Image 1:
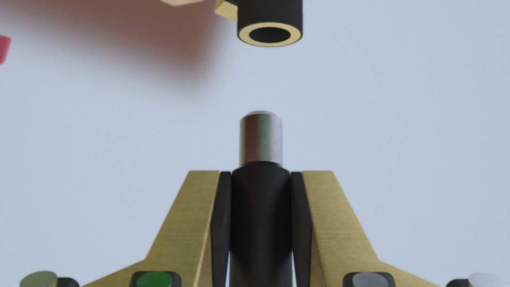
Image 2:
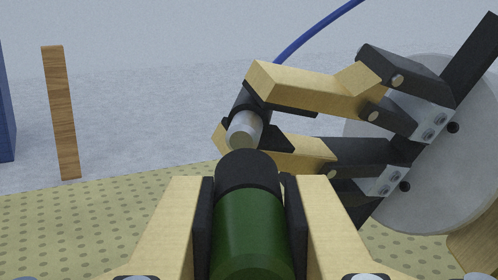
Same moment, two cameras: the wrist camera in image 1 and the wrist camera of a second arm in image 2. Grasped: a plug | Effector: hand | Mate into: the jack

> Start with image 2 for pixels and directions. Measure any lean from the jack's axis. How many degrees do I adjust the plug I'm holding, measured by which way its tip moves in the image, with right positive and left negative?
10°

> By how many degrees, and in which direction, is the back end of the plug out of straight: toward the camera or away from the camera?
5°, away from the camera

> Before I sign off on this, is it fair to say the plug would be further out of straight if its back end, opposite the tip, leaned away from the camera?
Yes

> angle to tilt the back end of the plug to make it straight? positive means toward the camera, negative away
+5°

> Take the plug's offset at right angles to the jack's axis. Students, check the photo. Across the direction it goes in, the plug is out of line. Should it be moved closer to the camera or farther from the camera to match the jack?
Closer

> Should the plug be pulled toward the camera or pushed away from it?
pulled

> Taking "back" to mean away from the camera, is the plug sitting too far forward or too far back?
too far back

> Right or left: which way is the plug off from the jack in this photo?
It's off to the left.

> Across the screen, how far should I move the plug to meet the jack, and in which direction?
0.9 mm to the right

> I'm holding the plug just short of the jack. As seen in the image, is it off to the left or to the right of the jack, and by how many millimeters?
To the left, 0.9 mm
